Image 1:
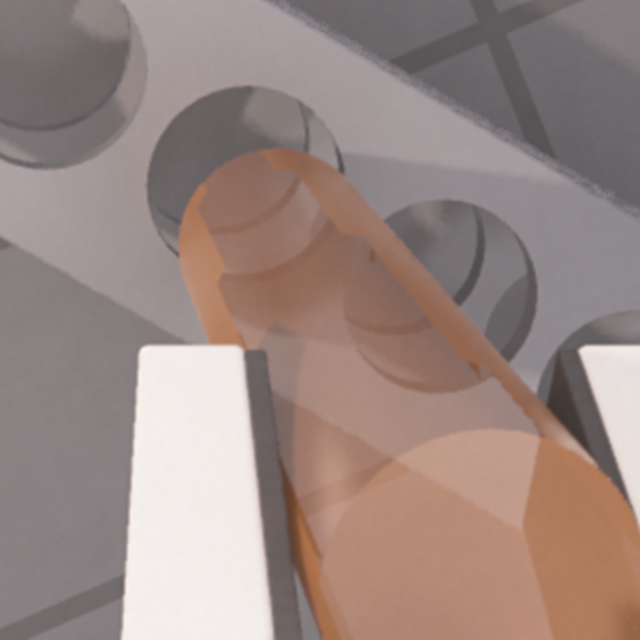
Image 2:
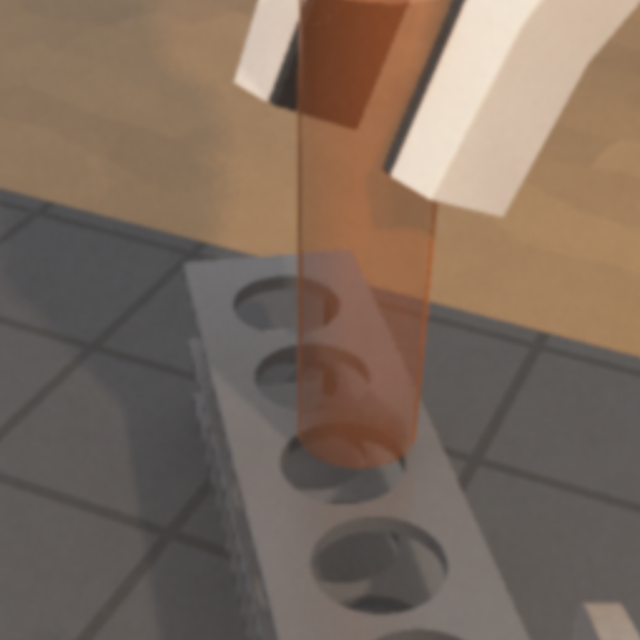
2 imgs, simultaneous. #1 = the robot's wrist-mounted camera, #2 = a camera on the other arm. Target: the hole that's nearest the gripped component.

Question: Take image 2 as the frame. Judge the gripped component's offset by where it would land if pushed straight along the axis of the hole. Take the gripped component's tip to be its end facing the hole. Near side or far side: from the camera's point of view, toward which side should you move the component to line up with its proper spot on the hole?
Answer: Near side
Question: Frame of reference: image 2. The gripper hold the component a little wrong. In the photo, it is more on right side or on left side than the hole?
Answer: Right side
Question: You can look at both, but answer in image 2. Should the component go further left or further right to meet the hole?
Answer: left
